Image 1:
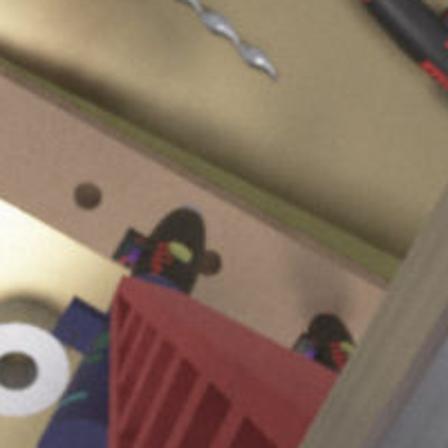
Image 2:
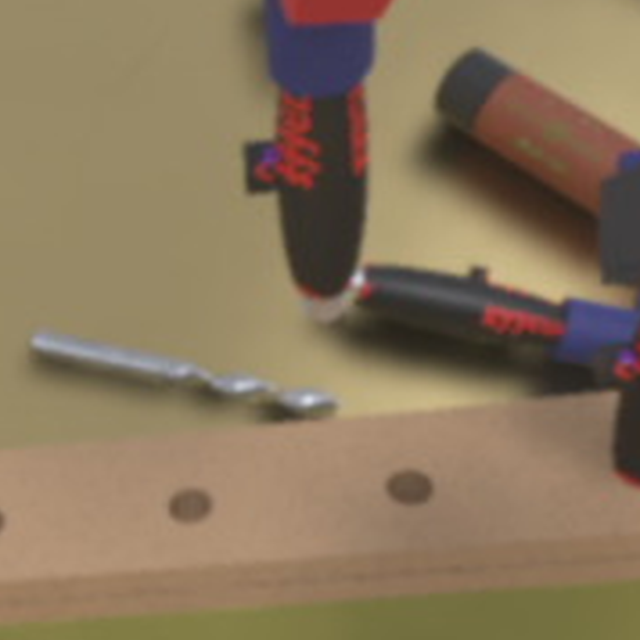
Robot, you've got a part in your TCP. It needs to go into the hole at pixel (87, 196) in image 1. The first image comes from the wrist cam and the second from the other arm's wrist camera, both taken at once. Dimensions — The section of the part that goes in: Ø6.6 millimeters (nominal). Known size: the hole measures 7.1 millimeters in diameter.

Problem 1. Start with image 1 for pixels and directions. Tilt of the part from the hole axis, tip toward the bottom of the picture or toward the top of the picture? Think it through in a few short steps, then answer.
Tip at (188, 217)
50 mm back along its center line: (146, 317)
If it were straight, that would be at (168, 290)
The difference has a component of 28.1 px toward the bottom of the picture
At about 5.84 px/mm, that's 28.1 / 5.84 = 4.8 mm
Its back end leans asin(4.8 / 50) = 6° that way, so its tip points toward the top of the picture
=> Up

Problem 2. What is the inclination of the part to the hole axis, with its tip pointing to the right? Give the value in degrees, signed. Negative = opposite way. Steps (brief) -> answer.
Tip at (188, 217)
50 mm back along its center line: (146, 317)
If it were straight, that would be at (168, 290)
The difference has a component of 21.7 px to the left
At about 6.16 px/mm, that's 21.7 / 6.16 = 3.5 mm
Its back end leans asin(3.5 / 50) = 4° that way, so its tip points to the right
=> +4
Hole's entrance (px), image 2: (190, 505)
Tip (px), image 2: (323, 304)
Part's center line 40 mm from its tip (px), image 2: (320, 102)
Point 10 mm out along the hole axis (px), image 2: (184, 466)
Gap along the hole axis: 27.3 mm
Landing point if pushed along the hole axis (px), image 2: (324, 423)
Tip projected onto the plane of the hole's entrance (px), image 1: (196, 190)
